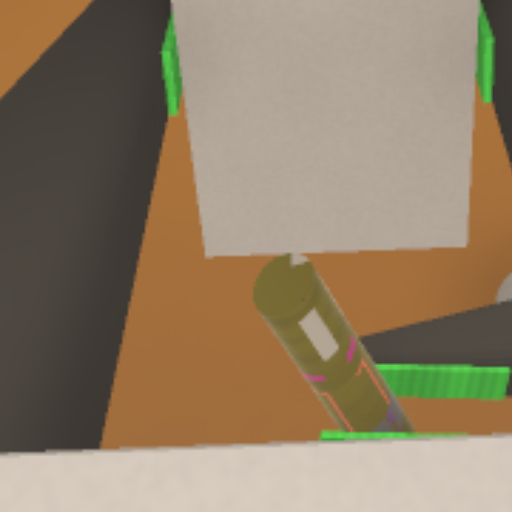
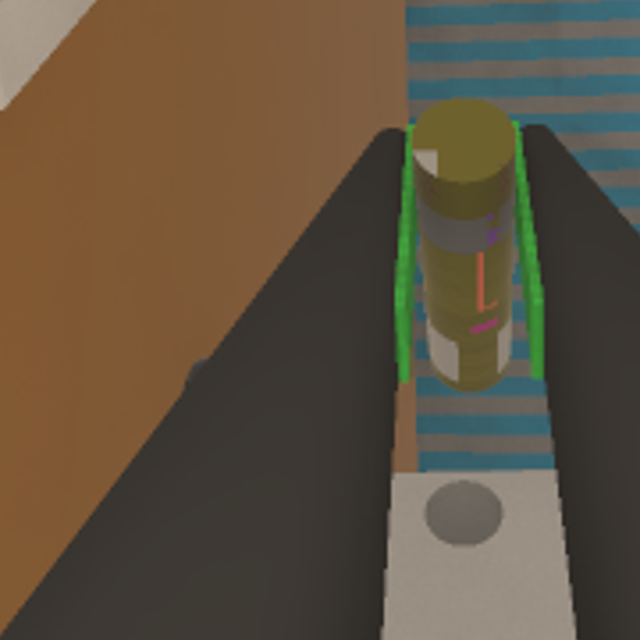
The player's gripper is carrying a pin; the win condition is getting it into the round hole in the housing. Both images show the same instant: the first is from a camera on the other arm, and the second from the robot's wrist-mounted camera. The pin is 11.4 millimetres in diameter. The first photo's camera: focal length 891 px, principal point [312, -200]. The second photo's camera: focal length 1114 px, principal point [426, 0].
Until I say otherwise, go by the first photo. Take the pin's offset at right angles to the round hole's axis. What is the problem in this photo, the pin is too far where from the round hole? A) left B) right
A

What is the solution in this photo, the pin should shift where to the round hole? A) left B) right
B

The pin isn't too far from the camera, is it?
No, it isn't.

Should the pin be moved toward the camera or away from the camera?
away from the camera

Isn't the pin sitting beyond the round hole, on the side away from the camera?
No

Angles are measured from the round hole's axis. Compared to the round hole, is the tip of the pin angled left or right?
Left.

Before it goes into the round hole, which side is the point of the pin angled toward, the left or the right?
It's angled toward the left.
